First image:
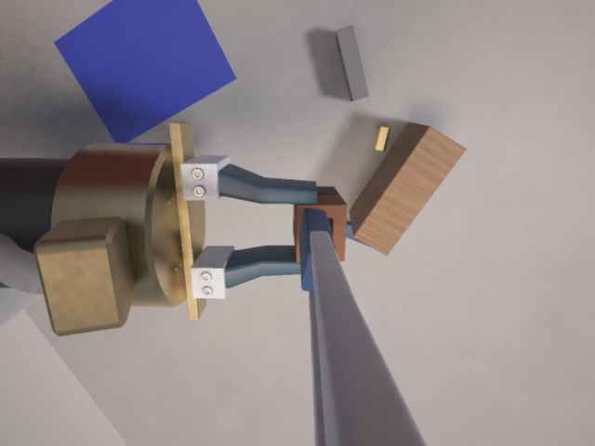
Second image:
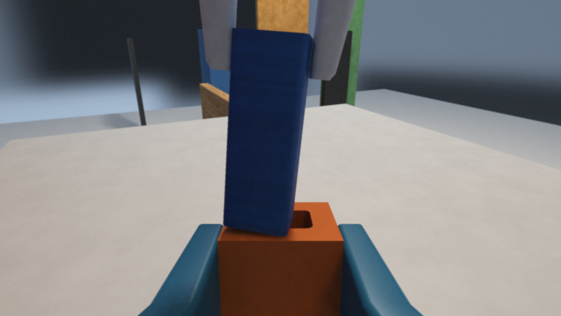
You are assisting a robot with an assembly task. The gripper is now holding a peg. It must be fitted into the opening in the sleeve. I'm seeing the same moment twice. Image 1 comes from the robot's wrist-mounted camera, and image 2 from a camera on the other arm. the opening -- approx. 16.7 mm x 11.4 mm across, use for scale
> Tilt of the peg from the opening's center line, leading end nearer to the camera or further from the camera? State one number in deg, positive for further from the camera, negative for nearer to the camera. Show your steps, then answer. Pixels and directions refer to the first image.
If it were straight, the peg would be seen about 19° from end-on
It's seen about 24° from end-on
Its back end leans 24 - 19 = 5° further from the camera, so its leading end points nearer to the camera
Answer: -5

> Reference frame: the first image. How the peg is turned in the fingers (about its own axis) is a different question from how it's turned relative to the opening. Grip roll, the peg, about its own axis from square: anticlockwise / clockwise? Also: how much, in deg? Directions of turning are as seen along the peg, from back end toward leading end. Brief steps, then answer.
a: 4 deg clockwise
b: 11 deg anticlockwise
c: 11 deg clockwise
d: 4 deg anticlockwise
Across its leading end, its midline runs from (301, 222) to (323, 226)
Square in the fingers, that would run from (301, 224) to (323, 224)
So it's rolled about 11° clockwise
Answer: c

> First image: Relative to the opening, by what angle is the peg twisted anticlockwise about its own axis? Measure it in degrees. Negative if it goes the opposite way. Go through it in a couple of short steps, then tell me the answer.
Across its leading end, its midline runs from (301, 222) to (323, 226)
Matched to the opening, that would run from (301, 224) to (323, 224)
So it's rolled about 11° clockwise
Answer: -11

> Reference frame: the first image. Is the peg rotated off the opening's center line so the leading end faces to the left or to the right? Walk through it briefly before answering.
Leading end at (312, 224)
10 mm back along its center line: (313, 233)
If it were straight, that would be at (314, 231)
The difference has a component of 1.4 px to the left
At about 2.22 px/mm, that's 1.4 / 2.22 = 0.6 mm
Its back end leans asin(0.6 / 10) = 3° that way, so its leading end points to the right
Answer: right

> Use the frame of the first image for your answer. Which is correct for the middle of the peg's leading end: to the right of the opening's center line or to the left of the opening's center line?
left

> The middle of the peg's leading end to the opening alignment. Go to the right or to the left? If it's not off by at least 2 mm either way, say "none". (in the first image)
right

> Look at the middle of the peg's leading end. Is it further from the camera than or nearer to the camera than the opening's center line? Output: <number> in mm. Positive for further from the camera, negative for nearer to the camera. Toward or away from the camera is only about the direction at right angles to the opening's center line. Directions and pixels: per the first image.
-6.6

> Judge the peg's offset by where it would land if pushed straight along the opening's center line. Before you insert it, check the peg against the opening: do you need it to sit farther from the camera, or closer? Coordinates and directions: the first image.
Farther

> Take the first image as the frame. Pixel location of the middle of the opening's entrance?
(321, 234)

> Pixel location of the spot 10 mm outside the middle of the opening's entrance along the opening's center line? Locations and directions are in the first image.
(324, 241)

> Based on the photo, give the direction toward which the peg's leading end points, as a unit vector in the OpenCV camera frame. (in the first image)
[0.00, -0.39, 0.92]

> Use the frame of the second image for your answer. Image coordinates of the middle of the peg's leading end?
(259, 221)

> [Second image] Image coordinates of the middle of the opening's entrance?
(280, 218)

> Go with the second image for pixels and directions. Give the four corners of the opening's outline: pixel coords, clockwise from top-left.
(251, 210), (309, 210), (313, 228), (247, 228)

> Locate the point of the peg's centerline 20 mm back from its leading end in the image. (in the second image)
(265, 144)

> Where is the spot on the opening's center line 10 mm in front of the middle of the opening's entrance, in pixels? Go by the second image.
(280, 183)

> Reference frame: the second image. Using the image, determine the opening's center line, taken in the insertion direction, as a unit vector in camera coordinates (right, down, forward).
[0.00, 0.97, 0.23]

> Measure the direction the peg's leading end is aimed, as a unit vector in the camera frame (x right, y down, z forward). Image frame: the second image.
[-0.09, 0.96, 0.27]

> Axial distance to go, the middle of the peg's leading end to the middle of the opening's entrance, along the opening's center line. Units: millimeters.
1.4 mm

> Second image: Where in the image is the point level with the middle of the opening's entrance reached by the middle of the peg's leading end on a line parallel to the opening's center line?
(259, 226)

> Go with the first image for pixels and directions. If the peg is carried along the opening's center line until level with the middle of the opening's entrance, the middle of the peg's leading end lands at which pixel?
(312, 223)

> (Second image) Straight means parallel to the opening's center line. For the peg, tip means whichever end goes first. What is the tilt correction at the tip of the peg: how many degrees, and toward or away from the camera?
2° toward the camera

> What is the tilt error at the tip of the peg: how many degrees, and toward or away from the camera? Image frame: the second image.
2° away from the camera
